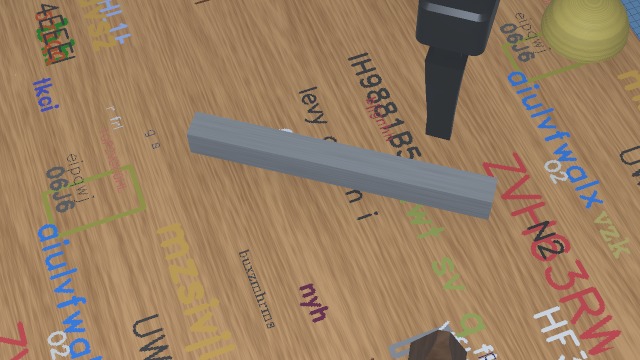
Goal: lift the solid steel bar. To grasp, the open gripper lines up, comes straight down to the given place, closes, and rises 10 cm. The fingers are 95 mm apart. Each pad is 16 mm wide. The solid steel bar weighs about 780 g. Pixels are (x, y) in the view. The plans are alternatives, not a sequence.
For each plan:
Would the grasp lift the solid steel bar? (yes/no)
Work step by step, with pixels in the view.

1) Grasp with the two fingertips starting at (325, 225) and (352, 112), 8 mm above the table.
Way in: clear.
The fingers overlap it by 15 mm from their tips.
Width at the pads: 20 mm
Once gripped, the pads press on it head-on.
Weight: about 780 g
Center of mass: (339, 164), 1 mm horizontally from the middle of where it's gripped
The pads can hold that.
Answer: yes

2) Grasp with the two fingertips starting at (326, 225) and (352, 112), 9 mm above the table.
Way in: clear.
The fingers overlap it by 14 mm from their tips.
Width at the pads: 20 mm
Once gripped, the pads press on it head-on.
Weight: about 780 g
Center of mass: (339, 164), 1 mm horizontally from the middle of where it's gripped
The pads can hold that.
Answer: yes

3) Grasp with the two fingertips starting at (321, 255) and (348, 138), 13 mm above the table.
Way in: clear.
The fingers overlap it by 10 mm from their tips.
Width at the pads: 19 mm
Once gripped, the pads press on it head-on.
Weight: about 780 g
Center of mass: (339, 164), 2 mm horizontally from the middle of where it's gripped
The pads can hold that.
Answer: yes

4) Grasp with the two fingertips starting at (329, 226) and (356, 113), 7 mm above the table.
Way in: clear.
The fingers overlap it by 16 mm from their tips.
Width at the pads: 20 mm
Once gripped, the pads press on it head-on.
Weight: about 780 g
Center of mass: (339, 164), 3 mm horizontally from the middle of where it's gripped
The pads can hold that.
Answer: yes

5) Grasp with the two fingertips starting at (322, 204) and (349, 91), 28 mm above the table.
Way in: clear.
Between the pads: nothing. They close 4 mm short of it.
Answer: no

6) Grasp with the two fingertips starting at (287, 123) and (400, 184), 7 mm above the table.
Way in: a finger hits the solid steel bar at (414, 168).
Answer: no

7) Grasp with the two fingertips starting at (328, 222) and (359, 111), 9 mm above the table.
Way in: clear.
The fingers overlap it by 14 mm from their tips.
Width at the pads: 19 mm
Once gripped, the pads press on it head-on.
Weight: about 780 g
Center of mass: (339, 164), 3 mm horizontally from the middle of where it's gripped
The pads can hold that.
Answer: yes

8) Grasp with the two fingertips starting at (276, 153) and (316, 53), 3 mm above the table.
Way in: a finger hits the solid steel bar at (283, 146).
Answer: no
